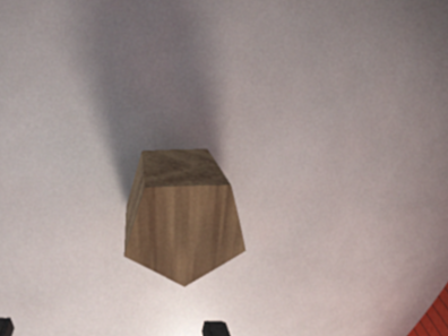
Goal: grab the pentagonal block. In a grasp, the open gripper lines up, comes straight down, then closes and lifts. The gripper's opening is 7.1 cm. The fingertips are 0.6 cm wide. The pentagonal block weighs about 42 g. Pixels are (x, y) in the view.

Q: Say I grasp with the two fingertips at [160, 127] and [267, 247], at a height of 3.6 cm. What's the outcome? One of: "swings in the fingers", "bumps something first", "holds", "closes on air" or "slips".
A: slips
